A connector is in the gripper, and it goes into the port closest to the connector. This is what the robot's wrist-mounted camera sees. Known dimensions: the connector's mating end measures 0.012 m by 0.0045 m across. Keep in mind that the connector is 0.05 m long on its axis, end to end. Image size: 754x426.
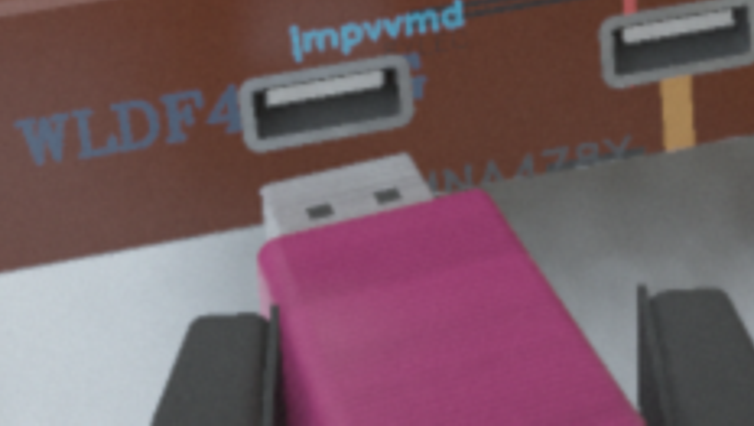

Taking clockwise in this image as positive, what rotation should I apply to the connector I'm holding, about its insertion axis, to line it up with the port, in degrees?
-3°
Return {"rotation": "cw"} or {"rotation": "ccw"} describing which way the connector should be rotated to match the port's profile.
{"rotation": "ccw"}
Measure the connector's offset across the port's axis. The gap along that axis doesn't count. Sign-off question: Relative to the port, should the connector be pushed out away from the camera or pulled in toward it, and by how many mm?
In toward the camera, 3.0 mm
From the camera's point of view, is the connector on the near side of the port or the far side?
The far side.
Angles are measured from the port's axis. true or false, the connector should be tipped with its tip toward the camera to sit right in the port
true
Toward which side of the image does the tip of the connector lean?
Left
